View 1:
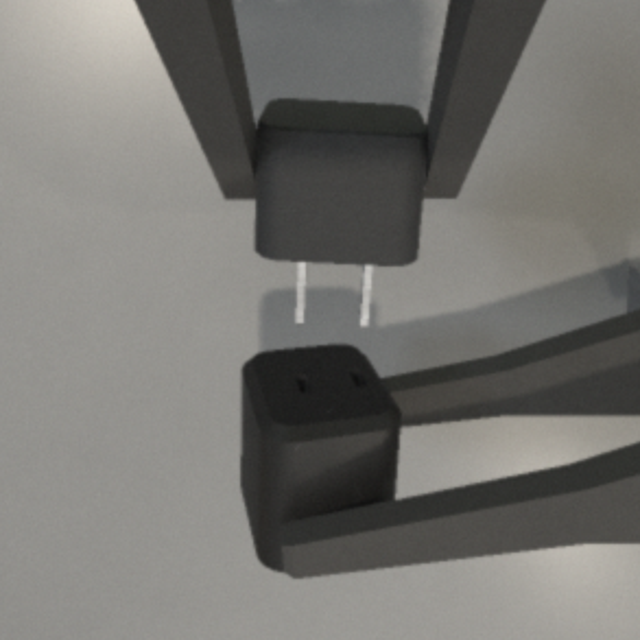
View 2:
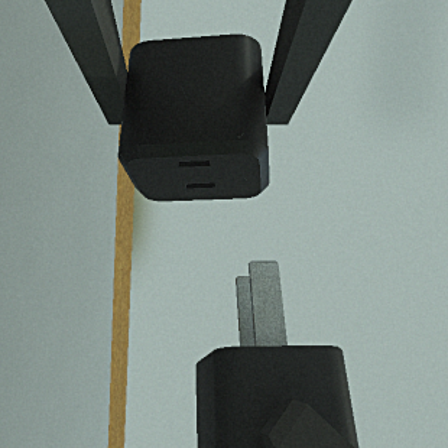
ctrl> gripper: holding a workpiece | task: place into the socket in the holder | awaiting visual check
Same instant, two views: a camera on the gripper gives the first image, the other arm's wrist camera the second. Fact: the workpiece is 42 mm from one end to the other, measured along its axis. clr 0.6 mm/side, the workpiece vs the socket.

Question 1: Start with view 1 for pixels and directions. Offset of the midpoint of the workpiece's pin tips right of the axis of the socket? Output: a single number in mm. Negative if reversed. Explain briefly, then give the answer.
Leading end at (332, 319), socket at (330, 380)
Gap along the axis ≈ 21.8 mm
Pushed straight in, it lands at (327, 415)
Its miss has a component of 1.5 px left
Scale that way ≈ 4.6 px/mm
Offset = 1.5 / 4.6 = 0.3 mm
Answer: -0.3

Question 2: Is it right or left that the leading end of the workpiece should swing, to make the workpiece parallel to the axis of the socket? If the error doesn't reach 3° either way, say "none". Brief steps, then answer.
Leading end at (332, 319)
30 mm back along its center line: (340, 176)
If it were straight, that would be at (338, 175)
The difference has a component of 1.6 px right
At about 5.27 px/mm, that's 1.6 / 5.27 = 0.3 mm
Its tail end leans asin(0.3 / 30) = 1° that way, so its leading end points left
Answer: none

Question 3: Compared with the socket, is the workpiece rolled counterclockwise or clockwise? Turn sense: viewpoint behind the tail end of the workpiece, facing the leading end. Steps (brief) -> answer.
Across its leading end, its midline runs from (296, 317) to (367, 320)
Matched to the socket, that would run from (297, 322) to (365, 316)
So it's rolled about 16° clockwise
Answer: Clockwise

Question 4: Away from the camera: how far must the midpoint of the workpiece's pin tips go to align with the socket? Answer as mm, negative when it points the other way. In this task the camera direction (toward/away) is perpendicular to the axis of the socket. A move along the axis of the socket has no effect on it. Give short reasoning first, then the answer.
View 1: leading end at (332, 319), socket at (330, 380)
View 2: leading end at (255, 269), socket at (197, 175)
Let g be the gap along the axis, d the offset away from view 1's camera, and s the offset to the right in view 1
s ≈ -0.3 mm
In view 1 it looks 11.8 mm out along the axis: 0.86 g + 0.51 d = 11.8
In view 2 it looks 13.6 mm across the axis (right is positive): -0.99 d + 0.15 s = 13.6
Solving: g = 21.9 mm, d = -13.8 mm
Answer: 13.8

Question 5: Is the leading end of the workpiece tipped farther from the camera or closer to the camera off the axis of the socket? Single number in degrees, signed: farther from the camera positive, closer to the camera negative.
2
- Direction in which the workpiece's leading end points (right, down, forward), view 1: [-0.06, 0.96, 0.29]
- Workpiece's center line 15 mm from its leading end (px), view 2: (262, 342)
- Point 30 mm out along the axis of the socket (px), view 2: (195, 304)
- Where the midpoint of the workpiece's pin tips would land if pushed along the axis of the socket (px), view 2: (251, 180)
